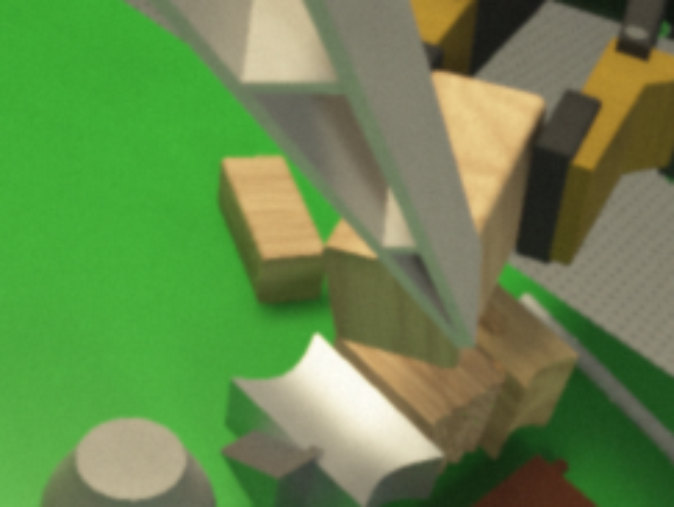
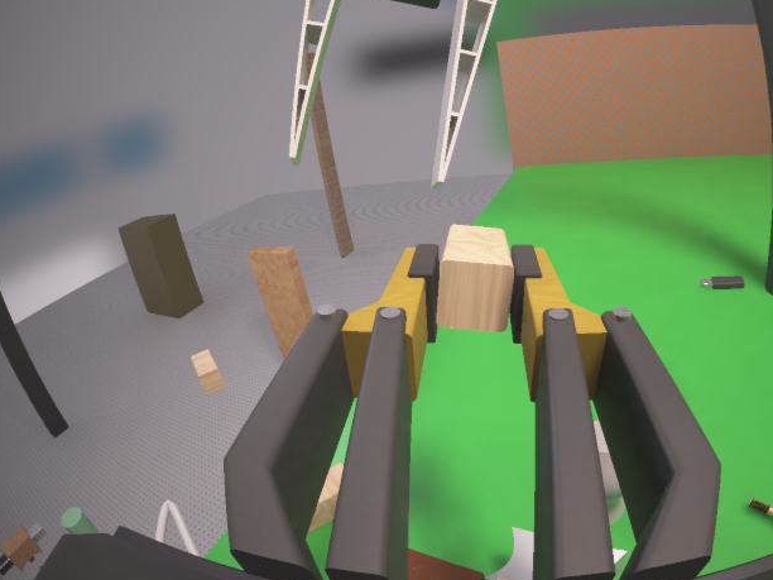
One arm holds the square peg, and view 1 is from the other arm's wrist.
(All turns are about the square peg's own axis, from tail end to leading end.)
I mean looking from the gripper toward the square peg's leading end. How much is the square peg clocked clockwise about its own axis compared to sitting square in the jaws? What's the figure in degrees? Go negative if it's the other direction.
5
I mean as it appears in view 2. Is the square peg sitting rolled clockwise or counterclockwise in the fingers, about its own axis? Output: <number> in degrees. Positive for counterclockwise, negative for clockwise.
-5
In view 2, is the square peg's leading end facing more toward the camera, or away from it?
Away
